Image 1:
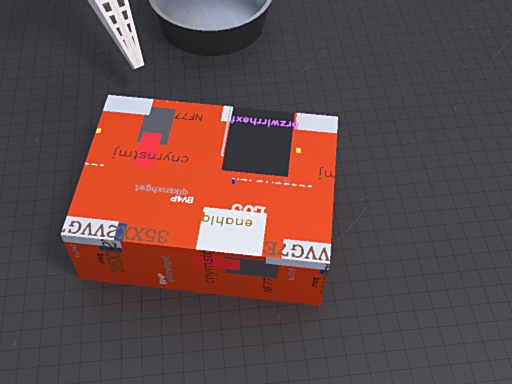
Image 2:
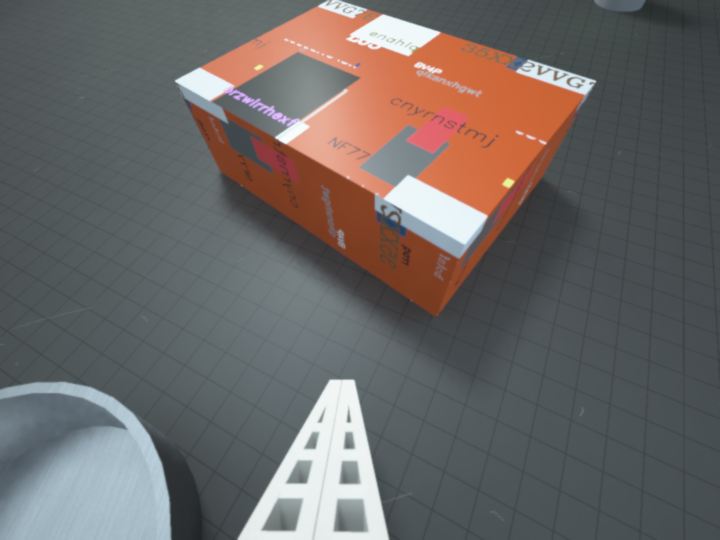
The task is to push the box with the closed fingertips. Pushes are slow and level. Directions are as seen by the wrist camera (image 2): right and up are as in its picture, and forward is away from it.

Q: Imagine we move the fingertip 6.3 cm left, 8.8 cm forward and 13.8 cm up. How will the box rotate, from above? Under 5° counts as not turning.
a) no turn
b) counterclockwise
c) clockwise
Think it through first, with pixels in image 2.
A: The push goes from [342, 389] to [245, 106].
In image 2, it goes mostly up.
The center of mass is at [376, 133]. Projected to the push's height, it's at [376, 127].
The push's line passes left of the center of mass.
Pushing up, left of the center of mass, turns it clockwise.
Answer: c
